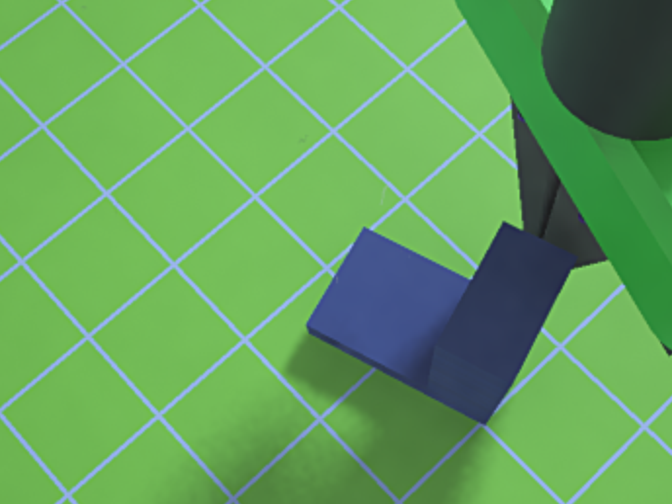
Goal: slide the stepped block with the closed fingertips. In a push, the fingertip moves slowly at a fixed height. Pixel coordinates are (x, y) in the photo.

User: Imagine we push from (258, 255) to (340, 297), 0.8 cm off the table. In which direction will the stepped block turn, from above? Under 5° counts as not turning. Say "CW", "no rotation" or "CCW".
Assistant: no rotation
